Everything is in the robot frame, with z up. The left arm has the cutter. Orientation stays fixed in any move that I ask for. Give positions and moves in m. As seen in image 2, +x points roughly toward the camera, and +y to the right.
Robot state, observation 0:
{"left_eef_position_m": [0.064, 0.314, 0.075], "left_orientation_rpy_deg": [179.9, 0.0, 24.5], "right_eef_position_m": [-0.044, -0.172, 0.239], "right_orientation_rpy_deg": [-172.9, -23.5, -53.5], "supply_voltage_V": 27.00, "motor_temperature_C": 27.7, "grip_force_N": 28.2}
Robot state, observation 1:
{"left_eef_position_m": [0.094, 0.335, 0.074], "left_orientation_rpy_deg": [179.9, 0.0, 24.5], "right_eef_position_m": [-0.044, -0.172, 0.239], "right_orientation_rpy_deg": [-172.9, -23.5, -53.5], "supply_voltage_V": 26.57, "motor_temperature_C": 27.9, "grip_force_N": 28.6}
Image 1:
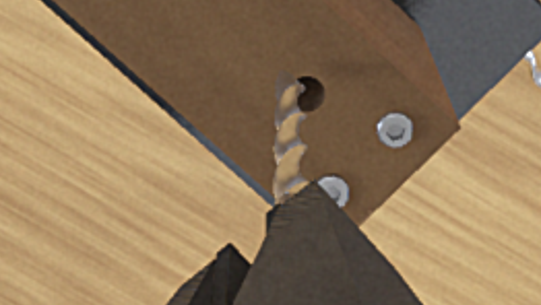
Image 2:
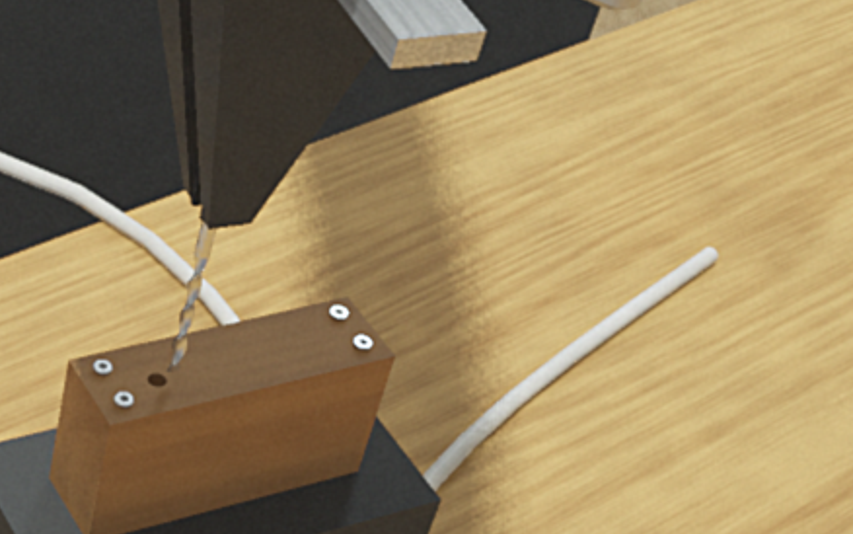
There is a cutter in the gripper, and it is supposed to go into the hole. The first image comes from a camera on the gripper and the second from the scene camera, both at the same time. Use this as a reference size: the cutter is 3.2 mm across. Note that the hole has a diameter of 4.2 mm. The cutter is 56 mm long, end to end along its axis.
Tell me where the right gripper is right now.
[-0.044, -0.172, 0.239]
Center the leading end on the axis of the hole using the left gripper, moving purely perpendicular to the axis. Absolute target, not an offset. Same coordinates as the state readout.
[0.095, 0.332, 0.074]
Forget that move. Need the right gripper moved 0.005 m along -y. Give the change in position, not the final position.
[0.000, -0.005, 0.000]
